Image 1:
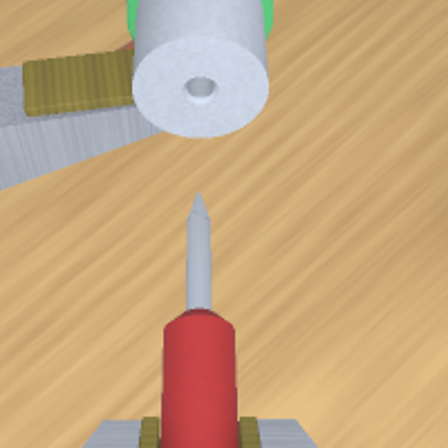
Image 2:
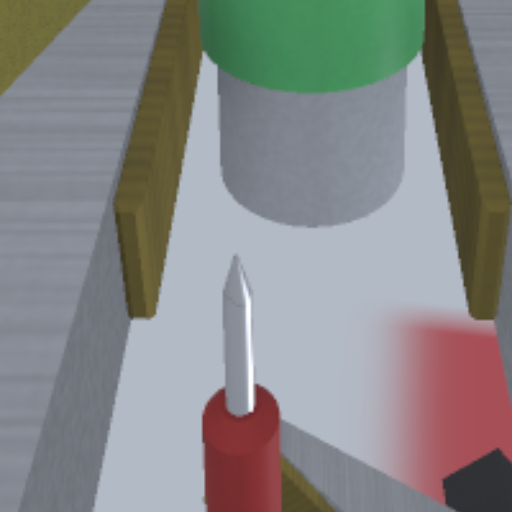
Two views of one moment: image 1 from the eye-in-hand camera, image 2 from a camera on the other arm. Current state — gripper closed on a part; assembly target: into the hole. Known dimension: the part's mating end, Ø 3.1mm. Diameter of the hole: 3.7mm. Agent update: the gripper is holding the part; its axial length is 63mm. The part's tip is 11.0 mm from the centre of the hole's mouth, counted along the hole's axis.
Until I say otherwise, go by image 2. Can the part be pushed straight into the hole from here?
No. Shift the part 7.9 mm right. Then slide it straight in.
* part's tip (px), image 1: (198, 193)
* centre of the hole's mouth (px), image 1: (200, 91)
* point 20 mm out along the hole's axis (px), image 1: (201, 211)
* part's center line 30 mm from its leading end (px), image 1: (199, 403)
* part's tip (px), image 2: (235, 256)
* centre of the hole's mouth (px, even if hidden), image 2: (312, 161)
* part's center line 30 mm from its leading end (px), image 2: (243, 479)
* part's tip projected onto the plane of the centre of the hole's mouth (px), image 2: (233, 164)
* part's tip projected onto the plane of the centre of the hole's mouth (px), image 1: (198, 132)

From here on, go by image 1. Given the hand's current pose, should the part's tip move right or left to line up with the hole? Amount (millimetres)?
right, 0.4 mm
